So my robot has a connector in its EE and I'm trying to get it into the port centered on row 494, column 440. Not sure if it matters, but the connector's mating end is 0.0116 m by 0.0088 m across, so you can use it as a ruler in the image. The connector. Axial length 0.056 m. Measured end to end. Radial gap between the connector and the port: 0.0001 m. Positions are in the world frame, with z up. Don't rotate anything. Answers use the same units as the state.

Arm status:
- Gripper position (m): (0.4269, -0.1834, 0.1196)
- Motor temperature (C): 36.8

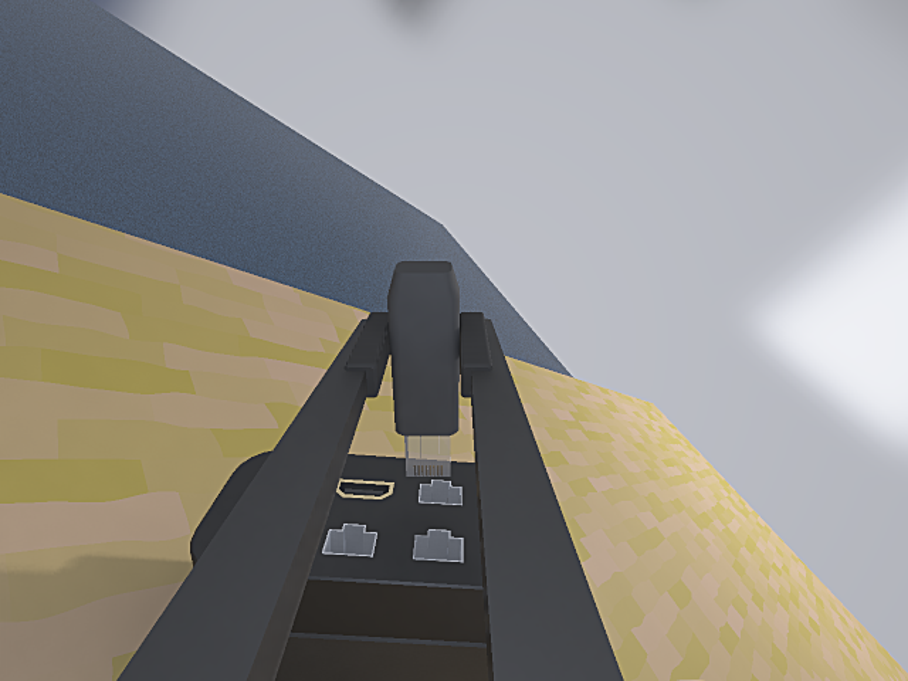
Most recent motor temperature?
36.8 C

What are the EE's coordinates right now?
(0.4269, -0.1834, 0.1196)
